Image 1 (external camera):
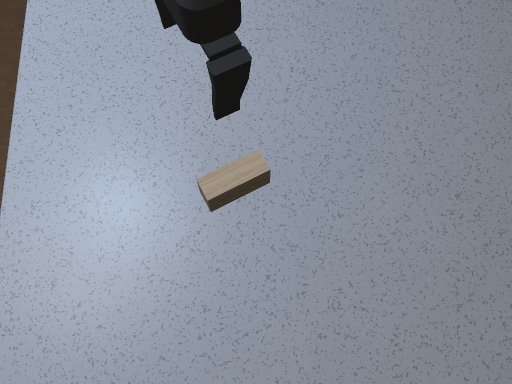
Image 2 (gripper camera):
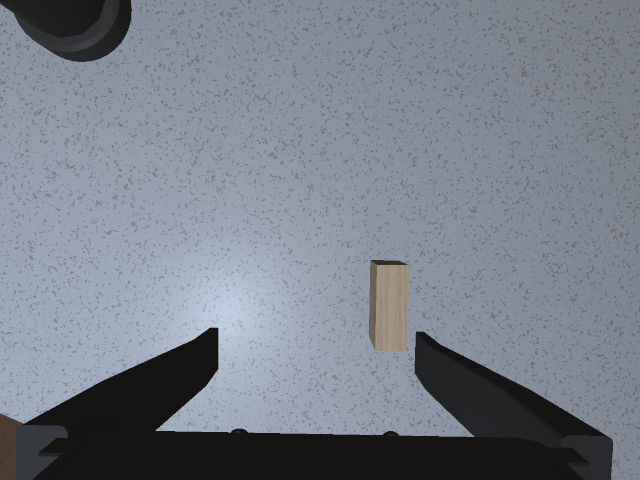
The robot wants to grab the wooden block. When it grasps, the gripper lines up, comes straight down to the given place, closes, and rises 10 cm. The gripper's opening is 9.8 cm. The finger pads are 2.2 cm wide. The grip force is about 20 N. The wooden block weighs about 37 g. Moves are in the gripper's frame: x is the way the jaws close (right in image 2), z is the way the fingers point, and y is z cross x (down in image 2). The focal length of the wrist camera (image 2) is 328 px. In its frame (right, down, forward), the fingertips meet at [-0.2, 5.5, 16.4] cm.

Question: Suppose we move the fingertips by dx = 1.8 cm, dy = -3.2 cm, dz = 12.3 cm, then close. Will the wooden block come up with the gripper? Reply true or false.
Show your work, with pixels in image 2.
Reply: Open fingertips: [283, 258] and [395, 261]
Their height above the table: 1.2 cm
Way in: a finger hits the wooden block at [402, 277].
Answer: false

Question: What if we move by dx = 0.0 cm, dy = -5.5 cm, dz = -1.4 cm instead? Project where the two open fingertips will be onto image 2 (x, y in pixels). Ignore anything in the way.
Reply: [209, 240] and [428, 244]

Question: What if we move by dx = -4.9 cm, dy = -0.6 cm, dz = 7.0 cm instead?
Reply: [180, 301] and [318, 304]
